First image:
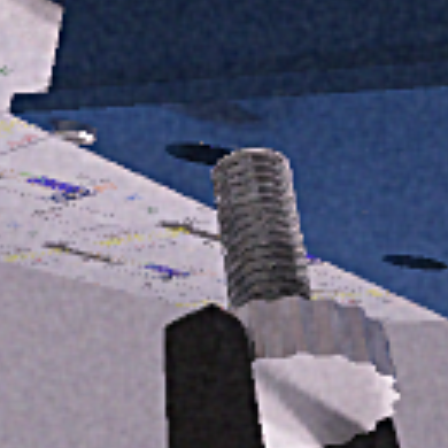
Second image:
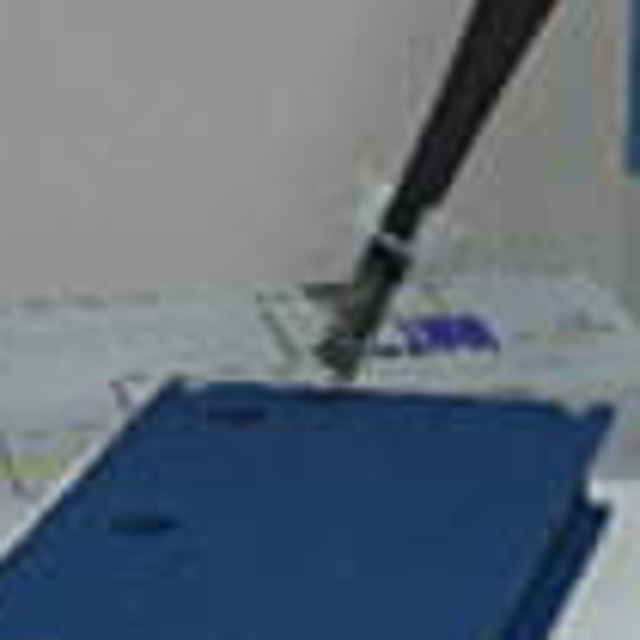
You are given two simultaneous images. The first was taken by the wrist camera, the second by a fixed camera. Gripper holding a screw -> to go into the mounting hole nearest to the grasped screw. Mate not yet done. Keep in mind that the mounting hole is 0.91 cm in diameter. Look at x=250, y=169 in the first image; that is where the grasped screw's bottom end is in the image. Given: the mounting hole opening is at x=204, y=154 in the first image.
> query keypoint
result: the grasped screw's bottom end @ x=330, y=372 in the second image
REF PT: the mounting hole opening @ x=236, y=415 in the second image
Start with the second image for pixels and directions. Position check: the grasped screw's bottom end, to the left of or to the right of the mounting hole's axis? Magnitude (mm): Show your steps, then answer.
Tip at x=330, y=372, mounting hole at x=236, y=415
Gap along the axis ≈ 4.5 mm
Pushed straight in, it lands at x=330, y=402
Its miss has a component of 94.6 px right
Scale that way ≈ 6.68 px/mm
Offset = 94.6 / 6.68 = 14.2 mm
Answer: 14.2 mm right

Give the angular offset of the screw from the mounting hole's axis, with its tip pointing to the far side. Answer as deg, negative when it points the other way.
-6

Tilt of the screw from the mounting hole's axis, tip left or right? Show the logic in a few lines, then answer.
Tip at x=330, y=372
20 mm back along its center line: x=392, y=248
If it were straight, that would be at x=330, y=236
The difference has a component of 62.2 px right
At about 6.79 px/mm, that's 62.2 / 6.79 = 9.2 mm
Its rear end leans asin(9.2 / 20) = 27° that way, so its tip points left
Answer: Left

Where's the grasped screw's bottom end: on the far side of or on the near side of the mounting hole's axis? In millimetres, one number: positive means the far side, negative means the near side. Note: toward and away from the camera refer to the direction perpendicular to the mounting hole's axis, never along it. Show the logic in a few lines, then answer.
The second image: tip at x=330, y=372, mounting hole at x=236, y=415
The first image: tip at x=250, y=169, mounting hole at x=204, y=154
Let g be the gap along the axis, d the offset away from the second image's camera, and s the offset to the right in the second image
s ≈ 14.2 mm
In the second image it looks 5.9 mm out along the axis: 0.96 g + 0.28 d = 5.9
In the first image it looks 4.8 mm across the axis (right is positive): -0.76 d + 0.65 s = 4.8
Solving: g = 4.4 mm, d = 5.8 mm
Answer: 5.8
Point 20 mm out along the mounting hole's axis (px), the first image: x=175, y=327
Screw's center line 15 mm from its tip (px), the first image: x=269, y=294
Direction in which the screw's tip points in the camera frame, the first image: [0.00, -0.80, 0.59]
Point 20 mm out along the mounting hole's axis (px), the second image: x=234, y=278
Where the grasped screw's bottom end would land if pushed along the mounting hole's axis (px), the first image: x=256, y=126
